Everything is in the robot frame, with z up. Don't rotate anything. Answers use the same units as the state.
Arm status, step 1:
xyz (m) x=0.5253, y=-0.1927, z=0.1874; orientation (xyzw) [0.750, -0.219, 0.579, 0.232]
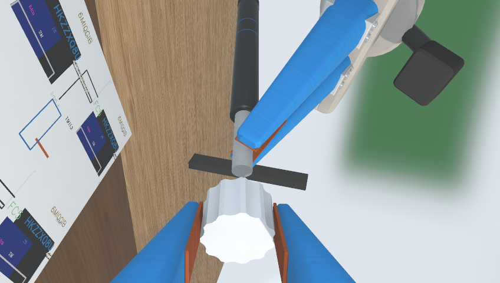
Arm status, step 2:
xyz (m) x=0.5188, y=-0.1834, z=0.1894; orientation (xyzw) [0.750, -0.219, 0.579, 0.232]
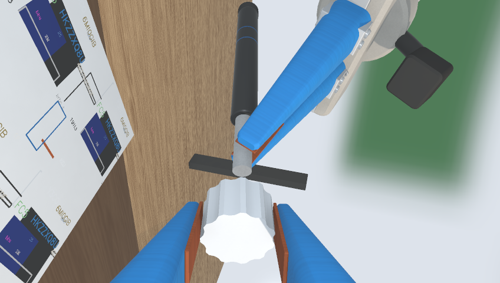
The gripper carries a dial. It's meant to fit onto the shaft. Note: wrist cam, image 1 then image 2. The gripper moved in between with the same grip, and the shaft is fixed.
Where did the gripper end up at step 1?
x=0.5253, y=-0.1927, z=0.1874

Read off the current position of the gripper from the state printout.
x=0.5188, y=-0.1834, z=0.1894

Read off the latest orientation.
[0.750, -0.219, 0.579, 0.232]
